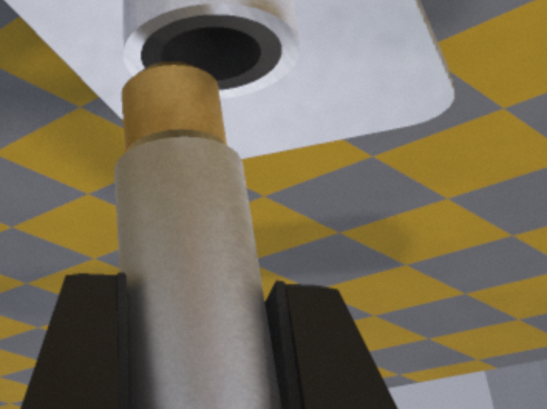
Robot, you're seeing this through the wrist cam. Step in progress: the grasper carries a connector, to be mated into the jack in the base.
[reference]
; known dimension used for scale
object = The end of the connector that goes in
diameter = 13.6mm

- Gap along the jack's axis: 4 mm
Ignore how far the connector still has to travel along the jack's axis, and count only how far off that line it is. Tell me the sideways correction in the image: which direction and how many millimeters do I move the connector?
Right, 6 mm
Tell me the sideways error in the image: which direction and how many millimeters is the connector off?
Left, 6 mm
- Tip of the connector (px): (168, 80)
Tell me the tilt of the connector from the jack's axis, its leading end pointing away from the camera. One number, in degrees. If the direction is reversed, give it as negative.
2
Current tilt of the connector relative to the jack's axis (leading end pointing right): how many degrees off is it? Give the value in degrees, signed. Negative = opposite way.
-3
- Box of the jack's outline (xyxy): [160, 26, 261, 80]
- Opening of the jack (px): (210, 54)
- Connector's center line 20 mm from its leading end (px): (182, 211)
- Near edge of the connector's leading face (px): (166, 61)
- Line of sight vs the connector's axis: 57 degrees
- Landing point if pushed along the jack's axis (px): (167, 54)
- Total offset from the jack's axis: 6 mm
